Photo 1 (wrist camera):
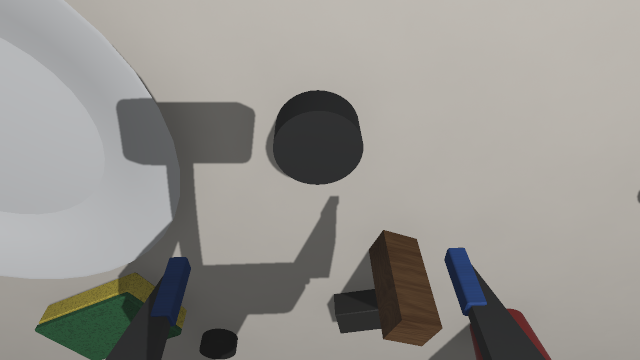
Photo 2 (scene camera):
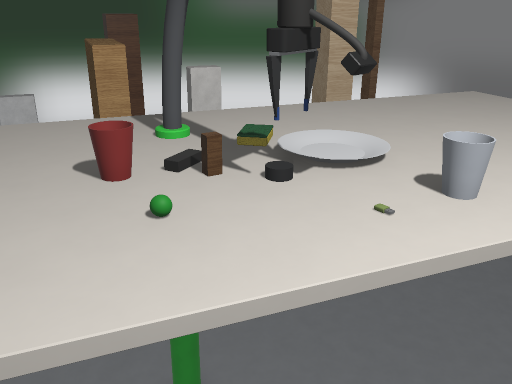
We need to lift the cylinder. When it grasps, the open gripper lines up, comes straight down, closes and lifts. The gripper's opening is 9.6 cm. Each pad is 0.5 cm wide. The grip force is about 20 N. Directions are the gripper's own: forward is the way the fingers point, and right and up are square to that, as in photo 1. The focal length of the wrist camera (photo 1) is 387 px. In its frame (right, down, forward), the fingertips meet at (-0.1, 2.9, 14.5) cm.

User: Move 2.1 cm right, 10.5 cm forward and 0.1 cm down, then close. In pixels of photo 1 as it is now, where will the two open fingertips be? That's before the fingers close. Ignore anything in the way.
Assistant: (267, 116) and (431, 112)

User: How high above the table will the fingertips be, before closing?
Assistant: 2.2 cm

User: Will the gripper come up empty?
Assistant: Yes.

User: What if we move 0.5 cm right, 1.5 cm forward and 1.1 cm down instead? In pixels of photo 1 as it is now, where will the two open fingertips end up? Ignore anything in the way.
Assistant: (216, 250) and (442, 242)

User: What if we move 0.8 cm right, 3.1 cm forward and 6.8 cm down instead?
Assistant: (245, 293) and (419, 287)
